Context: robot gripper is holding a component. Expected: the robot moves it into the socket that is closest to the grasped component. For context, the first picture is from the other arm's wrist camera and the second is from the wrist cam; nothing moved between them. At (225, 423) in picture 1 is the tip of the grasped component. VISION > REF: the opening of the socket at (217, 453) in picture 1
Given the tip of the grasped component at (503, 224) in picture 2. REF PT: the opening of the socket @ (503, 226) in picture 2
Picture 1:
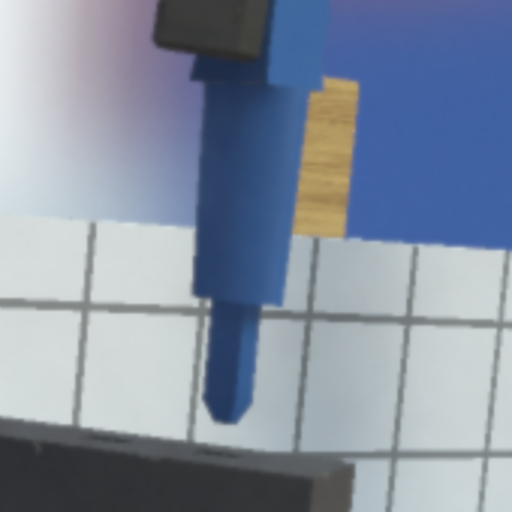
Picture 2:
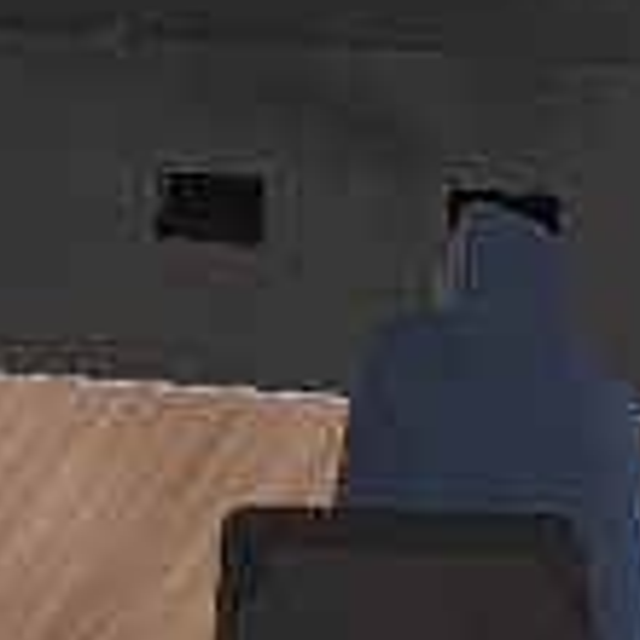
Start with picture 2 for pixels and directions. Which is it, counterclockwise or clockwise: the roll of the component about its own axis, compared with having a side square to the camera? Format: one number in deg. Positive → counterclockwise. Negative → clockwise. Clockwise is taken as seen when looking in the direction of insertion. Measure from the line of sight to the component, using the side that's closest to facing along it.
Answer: -21
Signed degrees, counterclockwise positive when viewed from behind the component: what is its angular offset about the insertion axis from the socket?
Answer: -19
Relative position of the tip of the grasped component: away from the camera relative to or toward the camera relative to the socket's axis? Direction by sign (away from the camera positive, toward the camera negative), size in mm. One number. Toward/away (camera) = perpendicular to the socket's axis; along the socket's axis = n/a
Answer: -1
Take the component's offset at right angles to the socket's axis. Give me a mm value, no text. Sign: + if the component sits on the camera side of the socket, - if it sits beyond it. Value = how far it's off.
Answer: 1
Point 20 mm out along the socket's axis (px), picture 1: (239, 218)
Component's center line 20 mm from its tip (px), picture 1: (246, 189)
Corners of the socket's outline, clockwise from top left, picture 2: (449, 188), (561, 195), (557, 264), (446, 257)
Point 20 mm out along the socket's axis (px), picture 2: (498, 570)
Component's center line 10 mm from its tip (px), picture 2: (501, 384)
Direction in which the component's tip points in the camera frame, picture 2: [0.10, -0.32, 0.94]
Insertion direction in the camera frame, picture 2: [0.10, -0.32, 0.94]
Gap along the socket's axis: 2 mm
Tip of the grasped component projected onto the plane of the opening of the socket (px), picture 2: (504, 189)
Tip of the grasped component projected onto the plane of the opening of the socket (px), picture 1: (222, 452)
